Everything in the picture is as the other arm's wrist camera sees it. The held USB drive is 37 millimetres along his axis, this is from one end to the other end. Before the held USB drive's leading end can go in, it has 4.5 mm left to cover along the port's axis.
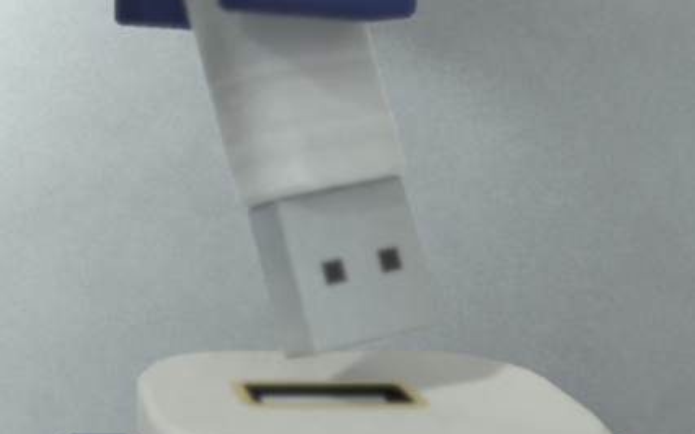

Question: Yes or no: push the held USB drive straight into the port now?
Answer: No. Swing the held USB drive's back end 17 degrees right and 13 degrees closer to the camera, pivoting on its tip. Turn it 23 degrees clockwise, as seen from its back end. Move the held USB drive 2.6 mm left. Then slide it straight in.
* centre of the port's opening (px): [327, 393]
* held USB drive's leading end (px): [363, 341]
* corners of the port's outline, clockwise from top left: [240, 384], [397, 384], [417, 404], [254, 404]
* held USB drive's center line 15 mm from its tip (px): [313, 155]
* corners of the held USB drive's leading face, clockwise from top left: [283, 359], [406, 329], [443, 323], [317, 354]
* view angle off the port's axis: 73 degrees
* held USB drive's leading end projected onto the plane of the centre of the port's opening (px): [361, 397]
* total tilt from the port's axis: 21 degrees
